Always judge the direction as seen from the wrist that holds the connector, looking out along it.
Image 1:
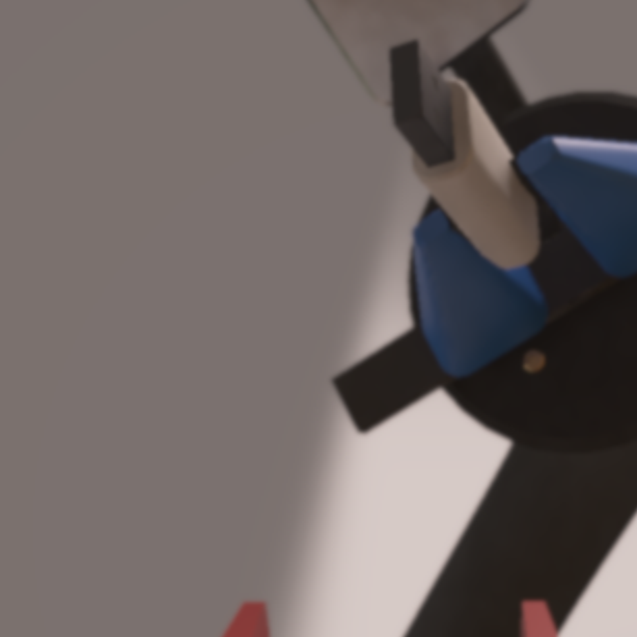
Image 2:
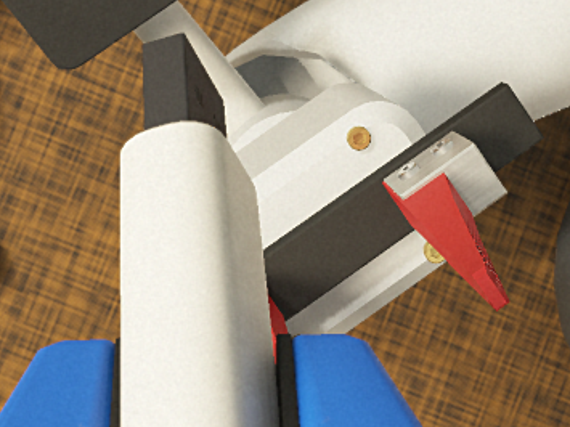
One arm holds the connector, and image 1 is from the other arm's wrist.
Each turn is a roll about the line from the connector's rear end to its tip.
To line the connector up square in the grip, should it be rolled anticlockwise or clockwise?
Clockwise
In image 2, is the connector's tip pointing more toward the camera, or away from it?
Away
